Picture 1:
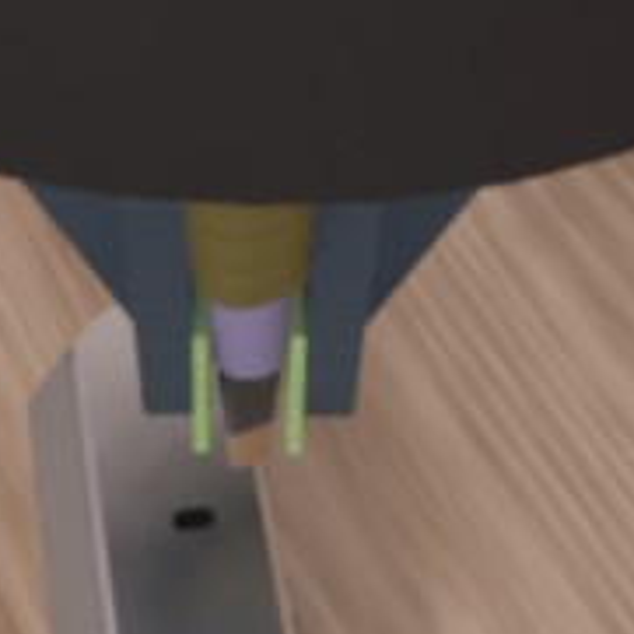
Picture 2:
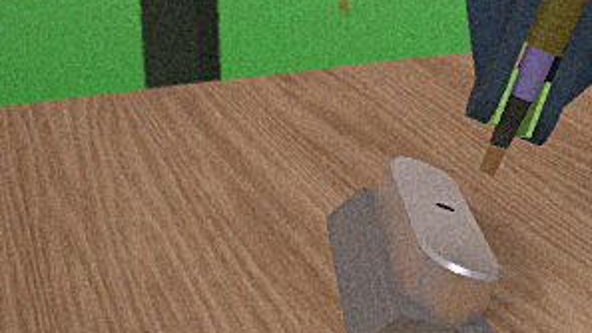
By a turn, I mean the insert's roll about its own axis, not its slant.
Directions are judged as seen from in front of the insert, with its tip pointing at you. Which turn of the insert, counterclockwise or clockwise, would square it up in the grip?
Counterclockwise

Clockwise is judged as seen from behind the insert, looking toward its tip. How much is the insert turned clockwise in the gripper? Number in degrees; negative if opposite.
-24.4
